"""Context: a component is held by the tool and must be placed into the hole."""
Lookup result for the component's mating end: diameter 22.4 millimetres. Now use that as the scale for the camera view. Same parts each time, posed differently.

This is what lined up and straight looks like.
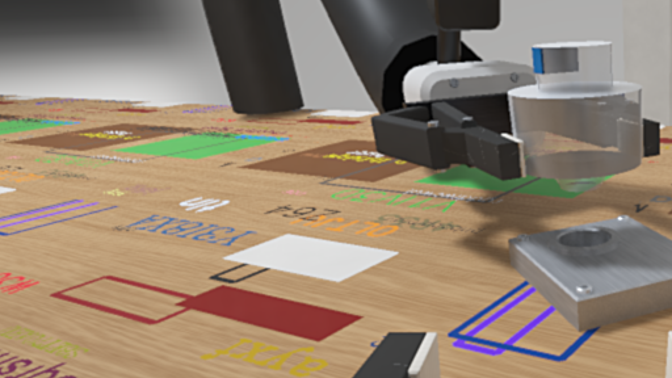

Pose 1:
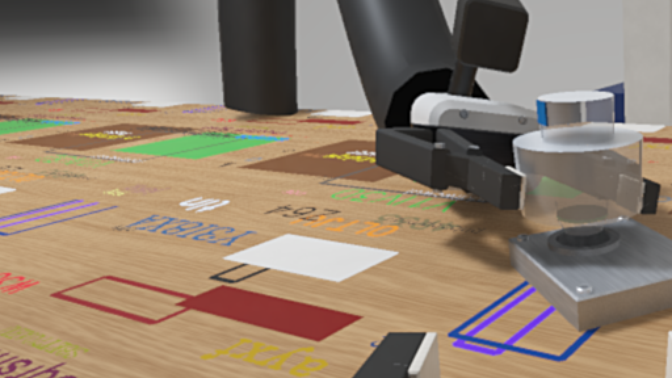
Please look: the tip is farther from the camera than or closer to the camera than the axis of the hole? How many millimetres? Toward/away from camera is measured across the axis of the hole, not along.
0 mm
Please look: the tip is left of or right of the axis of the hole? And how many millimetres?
0 mm
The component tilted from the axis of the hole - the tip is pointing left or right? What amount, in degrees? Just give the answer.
0.0°
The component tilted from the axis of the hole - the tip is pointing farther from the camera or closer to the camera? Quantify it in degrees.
0.0°
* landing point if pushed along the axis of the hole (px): (583, 237)

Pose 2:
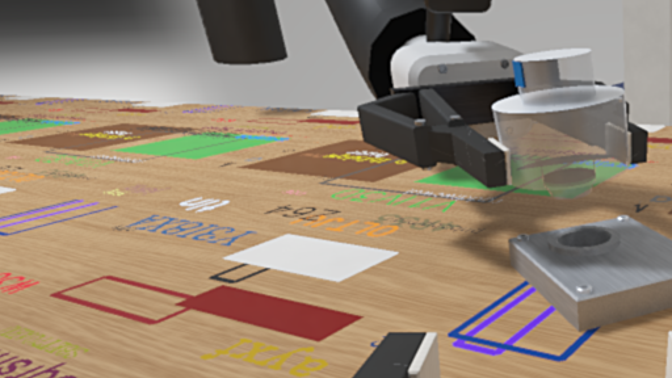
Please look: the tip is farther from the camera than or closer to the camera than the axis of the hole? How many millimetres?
farther, 2 mm
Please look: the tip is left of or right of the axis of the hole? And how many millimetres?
left, 4 mm
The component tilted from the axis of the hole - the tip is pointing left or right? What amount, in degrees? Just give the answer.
right, 3.8°
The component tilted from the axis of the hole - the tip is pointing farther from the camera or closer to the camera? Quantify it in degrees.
farther, 1.9°
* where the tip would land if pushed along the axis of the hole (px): (574, 236)

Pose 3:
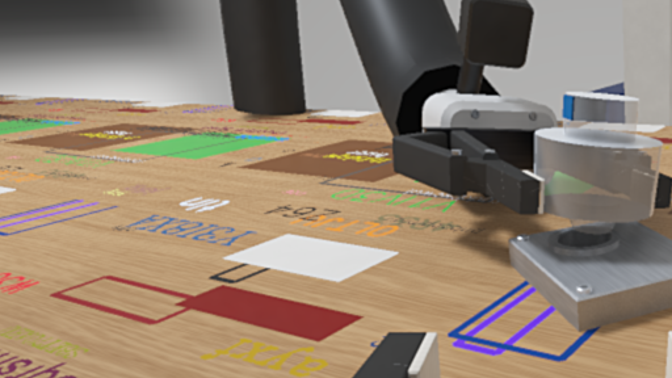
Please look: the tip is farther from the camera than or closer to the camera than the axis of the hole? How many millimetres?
farther, 2 mm
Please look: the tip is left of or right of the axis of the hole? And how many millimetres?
right, 4 mm
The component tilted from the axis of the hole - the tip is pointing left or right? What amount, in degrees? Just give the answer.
left, 7.2°
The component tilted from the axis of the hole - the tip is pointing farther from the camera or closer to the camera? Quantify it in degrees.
closer, 3.2°
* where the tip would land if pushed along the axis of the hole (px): (592, 235)

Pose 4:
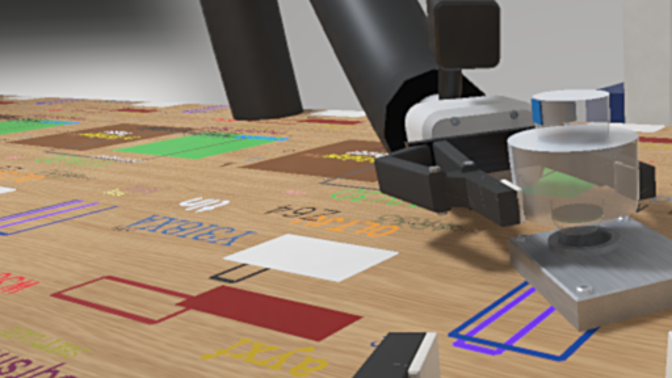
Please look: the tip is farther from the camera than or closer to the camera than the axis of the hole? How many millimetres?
closer, 1 mm
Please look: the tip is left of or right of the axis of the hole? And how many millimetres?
left, 2 mm
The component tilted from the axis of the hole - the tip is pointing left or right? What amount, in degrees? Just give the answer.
left, 0.3°
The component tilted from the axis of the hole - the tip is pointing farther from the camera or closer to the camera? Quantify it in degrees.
farther, 0.5°
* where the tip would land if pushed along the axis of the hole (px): (579, 238)

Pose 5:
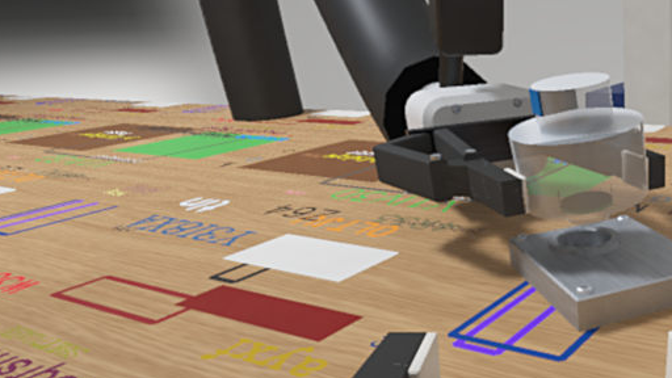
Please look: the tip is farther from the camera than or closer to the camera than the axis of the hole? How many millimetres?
closer, 6 mm
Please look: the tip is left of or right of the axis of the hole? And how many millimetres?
right, 2 mm
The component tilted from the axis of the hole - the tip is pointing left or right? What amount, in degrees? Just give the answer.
right, 4.4°
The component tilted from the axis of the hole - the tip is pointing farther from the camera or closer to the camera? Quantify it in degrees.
farther, 4.1°
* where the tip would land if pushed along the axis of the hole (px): (589, 242)

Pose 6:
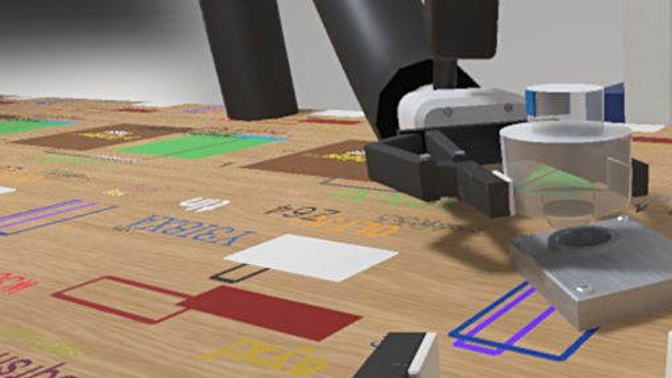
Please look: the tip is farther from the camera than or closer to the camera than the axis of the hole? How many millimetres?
closer, 3 mm
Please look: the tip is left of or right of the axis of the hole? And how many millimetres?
left, 6 mm
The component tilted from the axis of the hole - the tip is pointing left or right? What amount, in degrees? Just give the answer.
left, 2.2°
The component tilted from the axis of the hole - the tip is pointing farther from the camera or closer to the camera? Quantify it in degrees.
closer, 0.6°
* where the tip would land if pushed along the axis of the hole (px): (570, 240)
